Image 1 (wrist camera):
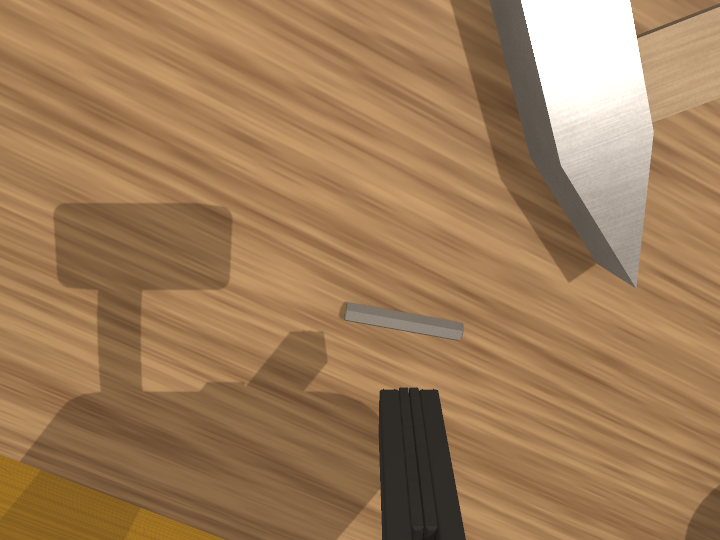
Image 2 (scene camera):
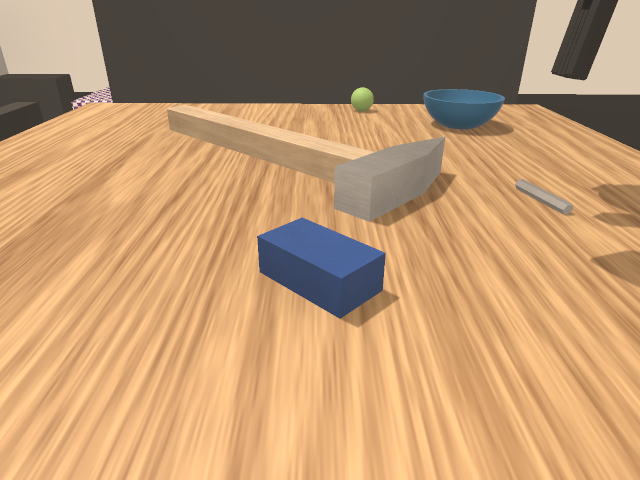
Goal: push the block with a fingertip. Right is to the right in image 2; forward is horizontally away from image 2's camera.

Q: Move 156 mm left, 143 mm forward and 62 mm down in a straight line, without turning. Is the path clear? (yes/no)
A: yes
